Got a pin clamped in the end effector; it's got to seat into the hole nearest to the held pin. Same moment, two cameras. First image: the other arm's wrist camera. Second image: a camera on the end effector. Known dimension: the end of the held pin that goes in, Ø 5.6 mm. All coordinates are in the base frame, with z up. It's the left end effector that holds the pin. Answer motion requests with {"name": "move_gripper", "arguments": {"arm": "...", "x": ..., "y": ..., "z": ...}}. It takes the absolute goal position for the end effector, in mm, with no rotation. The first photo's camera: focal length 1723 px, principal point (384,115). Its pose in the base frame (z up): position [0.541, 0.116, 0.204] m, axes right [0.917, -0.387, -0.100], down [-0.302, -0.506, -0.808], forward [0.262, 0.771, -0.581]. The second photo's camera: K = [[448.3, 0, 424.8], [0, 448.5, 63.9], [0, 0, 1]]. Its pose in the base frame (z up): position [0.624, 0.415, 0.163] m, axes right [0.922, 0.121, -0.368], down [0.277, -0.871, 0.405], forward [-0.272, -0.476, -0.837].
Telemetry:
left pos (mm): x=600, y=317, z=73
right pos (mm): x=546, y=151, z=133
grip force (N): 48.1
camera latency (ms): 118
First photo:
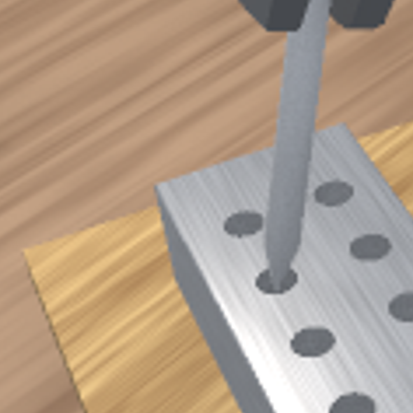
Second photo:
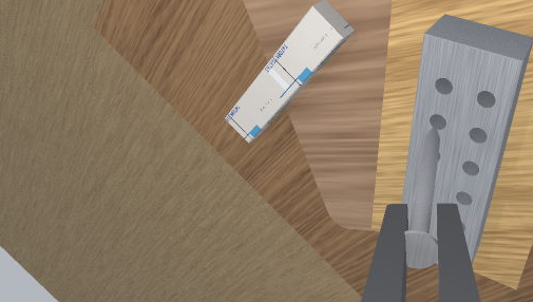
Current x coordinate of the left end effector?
600

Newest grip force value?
48.1 N

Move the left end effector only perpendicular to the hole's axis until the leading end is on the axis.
{"name": "move_gripper", "arguments": {"arm": "left", "x": 601, "y": 319, "z": 73}}

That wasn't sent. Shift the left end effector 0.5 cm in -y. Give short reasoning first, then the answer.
Now at x=600, y=317, z=73
Move by x=0, y=-5, z=0
x: 600 + 0 = 600
y: 317 - 5 = 312
z: 73 + 0 = 73
Answer: {"name": "move_gripper", "arguments": {"arm": "left", "x": 600, "y": 312, "z": 73}}
